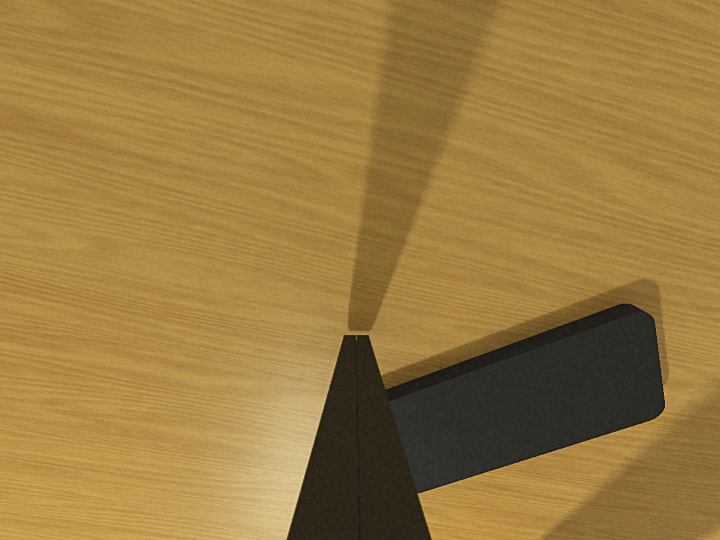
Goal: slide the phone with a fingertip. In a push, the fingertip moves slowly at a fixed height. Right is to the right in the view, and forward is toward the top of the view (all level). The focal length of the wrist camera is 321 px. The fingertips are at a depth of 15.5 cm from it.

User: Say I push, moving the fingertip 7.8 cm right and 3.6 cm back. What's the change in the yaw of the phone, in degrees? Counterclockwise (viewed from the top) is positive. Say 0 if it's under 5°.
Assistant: 0

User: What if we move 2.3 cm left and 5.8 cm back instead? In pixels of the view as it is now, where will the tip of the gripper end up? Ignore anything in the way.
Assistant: (315, 432)

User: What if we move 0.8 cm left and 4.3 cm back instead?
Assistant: (341, 411)

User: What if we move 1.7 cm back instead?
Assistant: (357, 371)

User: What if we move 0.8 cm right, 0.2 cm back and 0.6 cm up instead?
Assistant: (373, 352)
